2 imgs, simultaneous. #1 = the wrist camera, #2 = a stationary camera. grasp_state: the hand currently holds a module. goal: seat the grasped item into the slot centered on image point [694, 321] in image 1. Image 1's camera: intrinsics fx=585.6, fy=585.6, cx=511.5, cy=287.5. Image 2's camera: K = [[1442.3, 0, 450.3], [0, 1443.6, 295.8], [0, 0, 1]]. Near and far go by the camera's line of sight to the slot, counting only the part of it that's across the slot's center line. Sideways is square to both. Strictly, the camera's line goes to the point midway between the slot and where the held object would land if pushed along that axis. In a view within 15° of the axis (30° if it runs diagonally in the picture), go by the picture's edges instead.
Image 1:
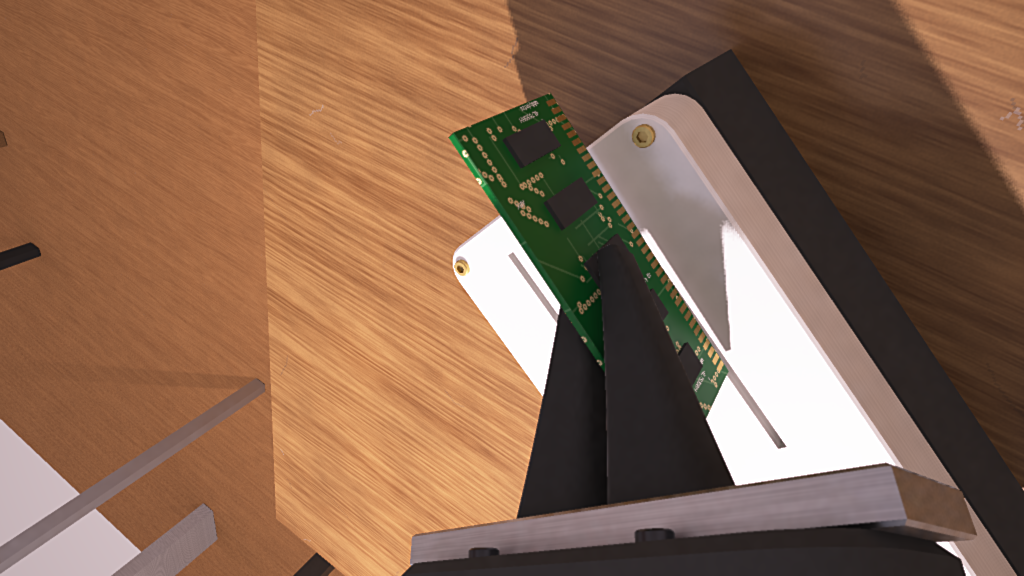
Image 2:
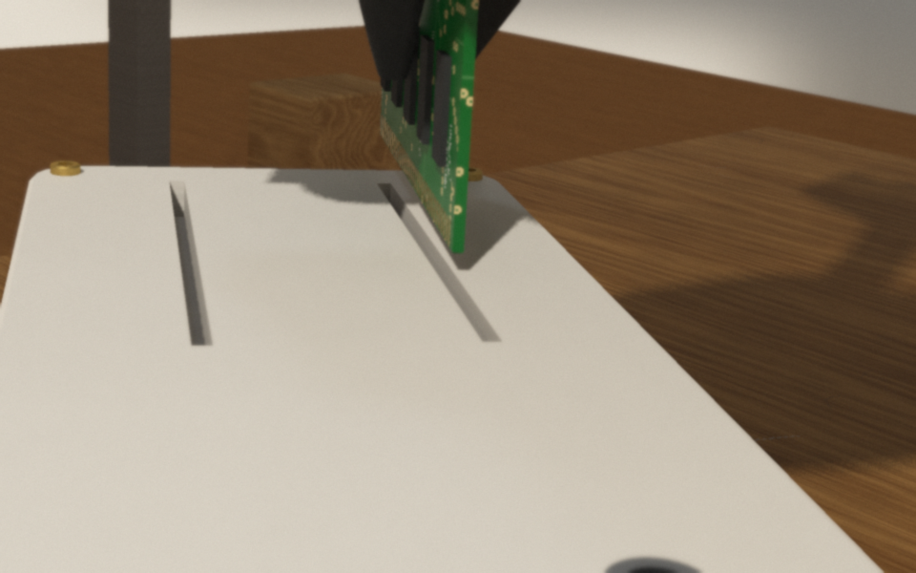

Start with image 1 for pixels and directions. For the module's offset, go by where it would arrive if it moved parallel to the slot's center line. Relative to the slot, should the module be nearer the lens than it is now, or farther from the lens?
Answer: Farther
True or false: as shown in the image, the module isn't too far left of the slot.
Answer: False
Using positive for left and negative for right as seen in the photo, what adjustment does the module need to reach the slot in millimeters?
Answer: -21 mm
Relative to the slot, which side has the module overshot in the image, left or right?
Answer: Left
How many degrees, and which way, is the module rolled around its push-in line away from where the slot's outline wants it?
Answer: 2° clockwise.
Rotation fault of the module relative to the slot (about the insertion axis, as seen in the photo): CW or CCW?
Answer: CW
